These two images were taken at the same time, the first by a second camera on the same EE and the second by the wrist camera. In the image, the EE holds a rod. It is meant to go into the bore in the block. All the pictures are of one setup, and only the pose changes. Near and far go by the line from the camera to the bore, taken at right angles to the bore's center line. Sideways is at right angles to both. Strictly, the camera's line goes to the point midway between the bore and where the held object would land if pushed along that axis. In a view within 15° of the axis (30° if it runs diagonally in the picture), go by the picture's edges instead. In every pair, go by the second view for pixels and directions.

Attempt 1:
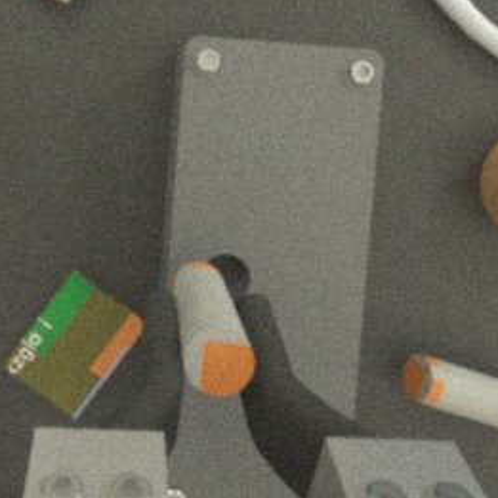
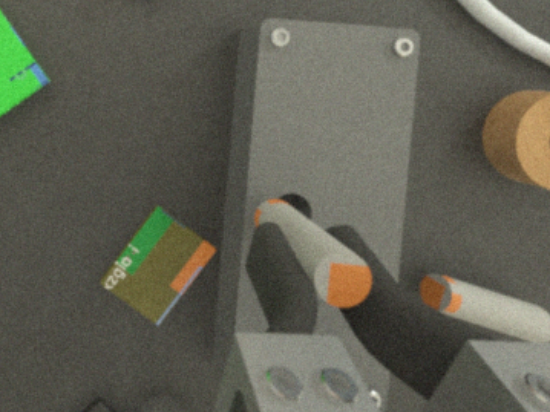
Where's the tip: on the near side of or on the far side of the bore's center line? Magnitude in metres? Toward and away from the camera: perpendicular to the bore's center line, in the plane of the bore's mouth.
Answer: 0.006 m to the near side
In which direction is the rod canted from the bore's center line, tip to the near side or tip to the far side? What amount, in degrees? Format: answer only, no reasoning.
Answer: 2° to the far side
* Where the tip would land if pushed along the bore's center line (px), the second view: [267, 213]

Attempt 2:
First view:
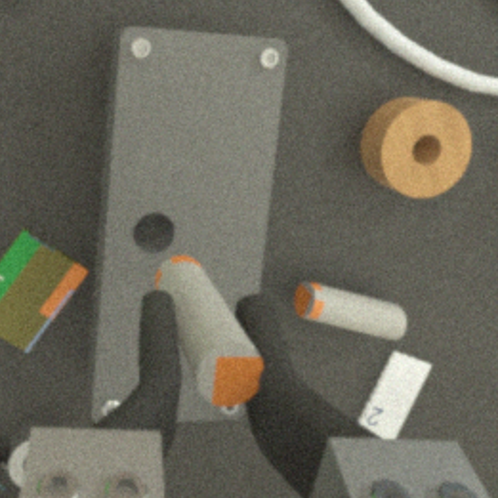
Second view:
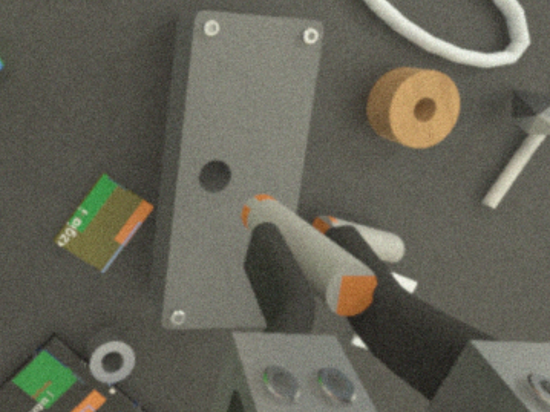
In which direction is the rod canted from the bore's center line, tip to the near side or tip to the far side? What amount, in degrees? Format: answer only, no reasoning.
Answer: 0°
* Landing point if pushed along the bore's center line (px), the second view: [215, 175]

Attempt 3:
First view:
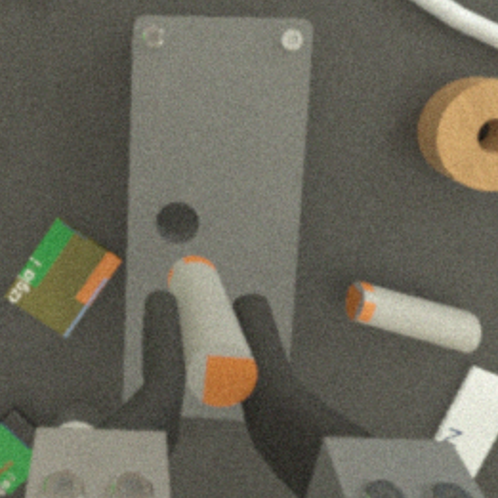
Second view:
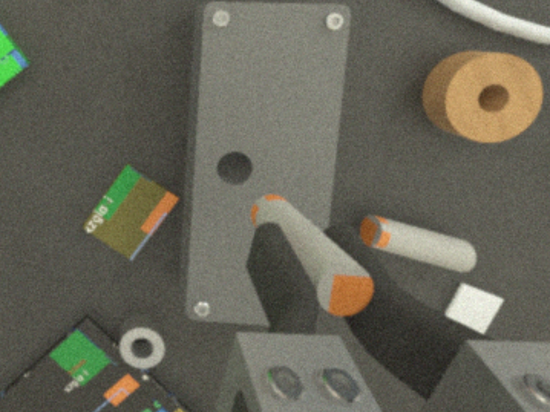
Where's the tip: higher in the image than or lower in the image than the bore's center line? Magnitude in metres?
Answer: 0.004 m lower
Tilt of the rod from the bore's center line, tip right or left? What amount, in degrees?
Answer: 4° left
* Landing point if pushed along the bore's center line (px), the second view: [242, 178]

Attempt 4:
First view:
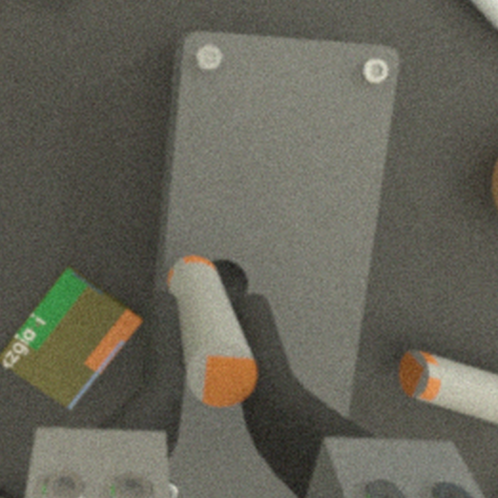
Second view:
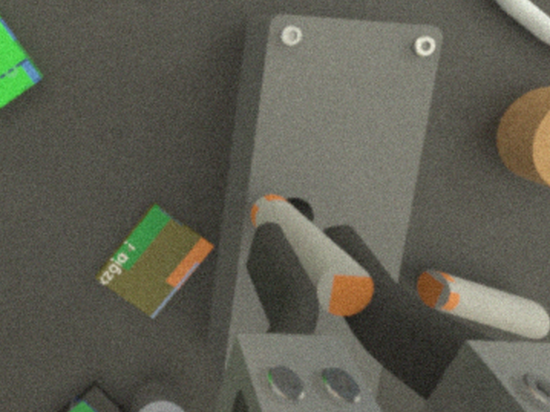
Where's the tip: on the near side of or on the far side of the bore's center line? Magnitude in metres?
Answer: 0.006 m to the near side
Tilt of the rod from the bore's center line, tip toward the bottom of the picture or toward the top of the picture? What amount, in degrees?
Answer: 0°
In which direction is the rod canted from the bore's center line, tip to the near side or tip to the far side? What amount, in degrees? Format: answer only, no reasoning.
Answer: 0°
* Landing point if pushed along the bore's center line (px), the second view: [269, 212]

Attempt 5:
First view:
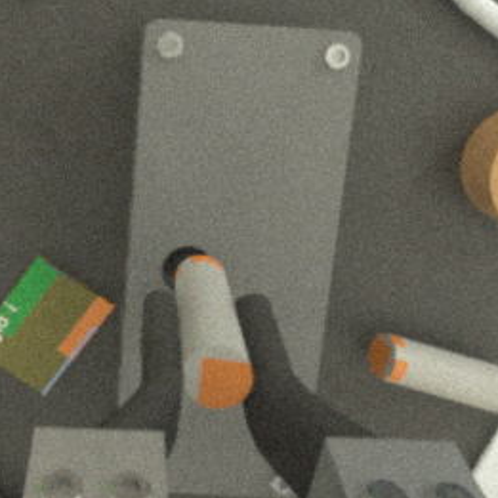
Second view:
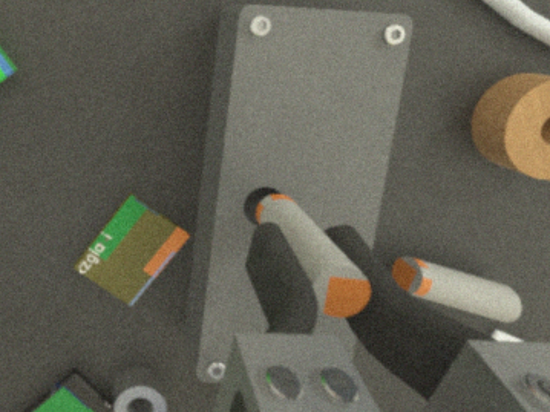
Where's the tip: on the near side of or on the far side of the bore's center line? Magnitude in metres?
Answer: 0.002 m to the far side
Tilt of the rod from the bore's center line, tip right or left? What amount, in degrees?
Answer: 3° right
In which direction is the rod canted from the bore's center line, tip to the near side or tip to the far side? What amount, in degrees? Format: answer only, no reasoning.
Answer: 3° to the far side
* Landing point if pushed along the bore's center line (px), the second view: [273, 209]
